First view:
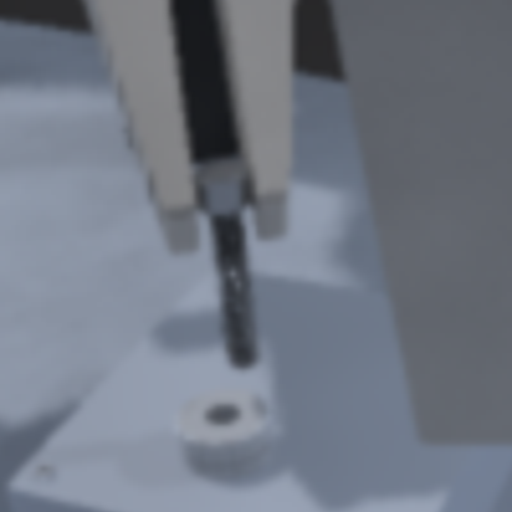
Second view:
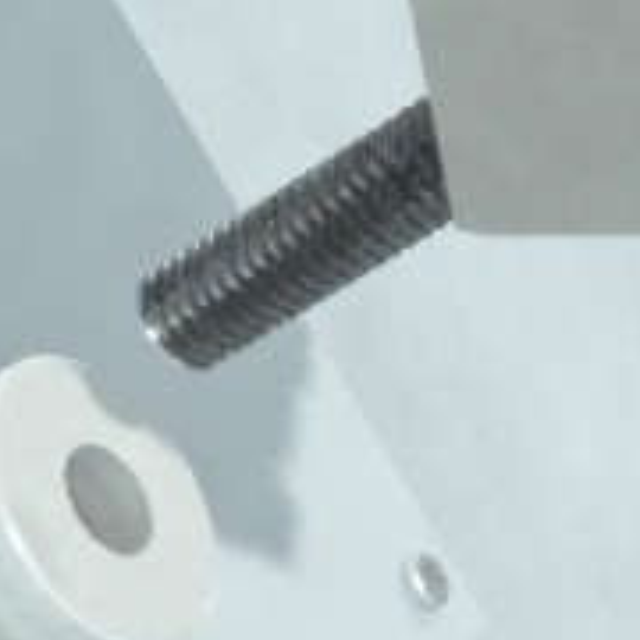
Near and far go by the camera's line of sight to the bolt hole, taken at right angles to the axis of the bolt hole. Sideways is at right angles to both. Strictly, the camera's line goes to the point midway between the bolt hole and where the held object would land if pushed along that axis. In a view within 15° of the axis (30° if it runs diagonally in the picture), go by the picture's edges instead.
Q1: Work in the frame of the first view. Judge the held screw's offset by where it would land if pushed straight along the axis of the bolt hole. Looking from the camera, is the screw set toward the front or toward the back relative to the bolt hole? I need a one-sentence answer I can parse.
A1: It is set toward the back.

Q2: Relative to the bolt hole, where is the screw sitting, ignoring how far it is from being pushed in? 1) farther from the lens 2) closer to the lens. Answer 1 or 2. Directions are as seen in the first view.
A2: 1

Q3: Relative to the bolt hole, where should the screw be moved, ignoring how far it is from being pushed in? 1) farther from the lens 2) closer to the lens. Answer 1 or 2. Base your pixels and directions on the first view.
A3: 2

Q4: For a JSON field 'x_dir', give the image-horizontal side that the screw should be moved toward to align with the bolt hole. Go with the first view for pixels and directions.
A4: left

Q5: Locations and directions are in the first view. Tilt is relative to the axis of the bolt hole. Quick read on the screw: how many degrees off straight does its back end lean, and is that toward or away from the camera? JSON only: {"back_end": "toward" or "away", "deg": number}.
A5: {"back_end": "away", "deg": 2.4}

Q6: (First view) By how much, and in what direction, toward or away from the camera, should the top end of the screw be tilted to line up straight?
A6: 2.4° toward the camera
